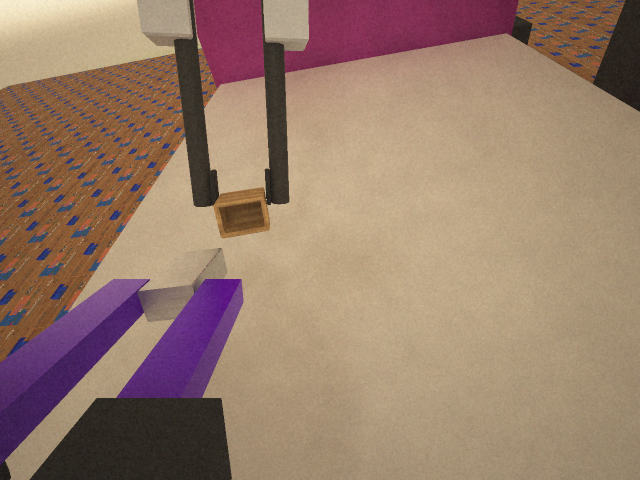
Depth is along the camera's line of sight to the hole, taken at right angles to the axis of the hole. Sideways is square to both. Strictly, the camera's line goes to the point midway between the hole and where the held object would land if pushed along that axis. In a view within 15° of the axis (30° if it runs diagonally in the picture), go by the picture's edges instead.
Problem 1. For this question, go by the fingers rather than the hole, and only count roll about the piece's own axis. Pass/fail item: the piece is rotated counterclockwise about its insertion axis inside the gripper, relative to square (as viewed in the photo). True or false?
True
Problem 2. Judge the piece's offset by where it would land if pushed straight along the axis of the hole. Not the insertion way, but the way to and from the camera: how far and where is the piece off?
22.6 mm too far from the camera
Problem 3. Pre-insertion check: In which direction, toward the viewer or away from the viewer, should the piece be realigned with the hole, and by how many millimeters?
Toward the viewer, 22.6 mm
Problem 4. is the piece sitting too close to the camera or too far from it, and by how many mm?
too far from the camera, 22.6 mm
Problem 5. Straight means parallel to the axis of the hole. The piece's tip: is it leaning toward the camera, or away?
toward
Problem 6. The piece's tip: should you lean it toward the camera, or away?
away
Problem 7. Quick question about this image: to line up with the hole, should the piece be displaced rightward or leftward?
It should be displaced rightward.
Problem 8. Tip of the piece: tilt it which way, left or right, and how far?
9.0° to the left
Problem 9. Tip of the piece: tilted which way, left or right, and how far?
9.0° to the right
